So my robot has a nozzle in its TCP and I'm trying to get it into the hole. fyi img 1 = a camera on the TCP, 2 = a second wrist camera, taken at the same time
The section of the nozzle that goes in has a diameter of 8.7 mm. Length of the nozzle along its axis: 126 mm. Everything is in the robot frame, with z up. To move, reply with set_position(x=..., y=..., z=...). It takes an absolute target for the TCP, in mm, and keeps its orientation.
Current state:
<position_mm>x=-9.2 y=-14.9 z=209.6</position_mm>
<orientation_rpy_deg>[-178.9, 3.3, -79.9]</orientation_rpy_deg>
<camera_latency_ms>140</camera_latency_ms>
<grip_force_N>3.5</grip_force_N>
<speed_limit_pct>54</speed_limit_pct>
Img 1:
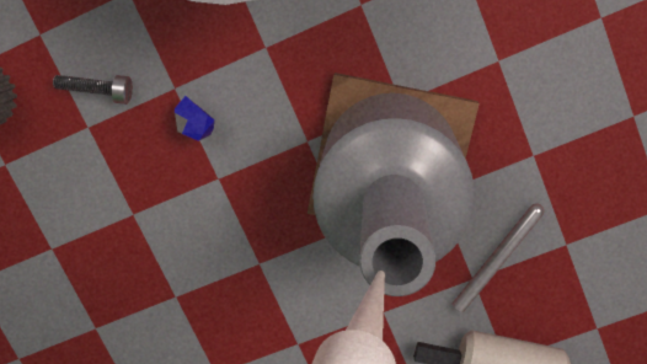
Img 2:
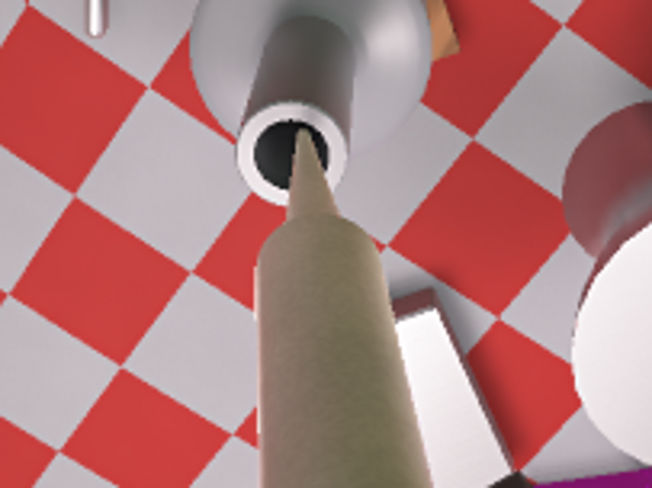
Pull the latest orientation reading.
[-178.9, 3.3, -79.9]

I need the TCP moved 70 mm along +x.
set_position(x=60.8, y=-14.9, z=209.6)
